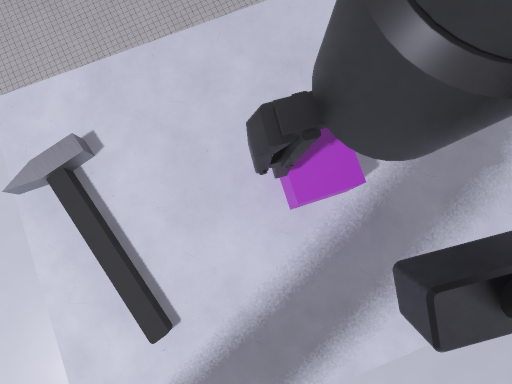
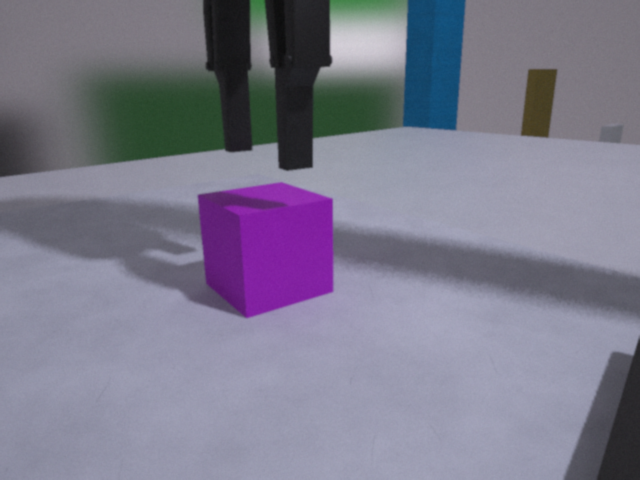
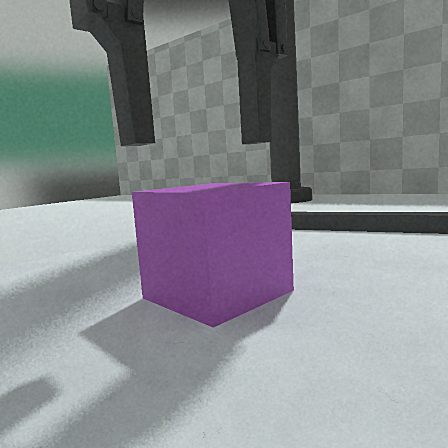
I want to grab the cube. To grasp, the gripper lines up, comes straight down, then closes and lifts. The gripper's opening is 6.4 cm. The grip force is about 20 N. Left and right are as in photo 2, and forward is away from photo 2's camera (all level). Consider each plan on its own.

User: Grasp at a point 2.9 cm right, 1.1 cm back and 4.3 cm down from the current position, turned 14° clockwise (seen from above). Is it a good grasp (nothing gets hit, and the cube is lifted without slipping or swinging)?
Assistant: No

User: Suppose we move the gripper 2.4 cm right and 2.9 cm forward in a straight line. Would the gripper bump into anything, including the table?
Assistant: No.

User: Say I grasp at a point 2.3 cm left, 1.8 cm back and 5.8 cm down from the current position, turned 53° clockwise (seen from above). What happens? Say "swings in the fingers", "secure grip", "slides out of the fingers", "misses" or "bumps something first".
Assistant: bumps something first

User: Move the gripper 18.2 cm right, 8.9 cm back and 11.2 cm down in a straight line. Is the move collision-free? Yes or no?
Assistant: No

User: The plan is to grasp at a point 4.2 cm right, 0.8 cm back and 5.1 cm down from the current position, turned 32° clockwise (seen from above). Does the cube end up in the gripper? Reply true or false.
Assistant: false

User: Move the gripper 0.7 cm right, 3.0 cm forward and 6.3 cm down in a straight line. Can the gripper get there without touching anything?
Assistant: No

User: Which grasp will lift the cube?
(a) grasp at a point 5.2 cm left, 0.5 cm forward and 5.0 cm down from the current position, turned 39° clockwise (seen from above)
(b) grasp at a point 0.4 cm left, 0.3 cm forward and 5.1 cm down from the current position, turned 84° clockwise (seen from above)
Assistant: (b)

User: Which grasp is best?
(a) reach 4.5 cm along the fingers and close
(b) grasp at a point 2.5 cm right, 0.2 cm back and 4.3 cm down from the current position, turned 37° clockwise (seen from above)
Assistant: (a)

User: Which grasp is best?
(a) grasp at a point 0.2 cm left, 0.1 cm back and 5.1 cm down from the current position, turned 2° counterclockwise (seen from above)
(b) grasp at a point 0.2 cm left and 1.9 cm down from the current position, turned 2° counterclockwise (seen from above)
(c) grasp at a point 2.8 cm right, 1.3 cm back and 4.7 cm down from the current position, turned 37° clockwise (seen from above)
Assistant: (a)
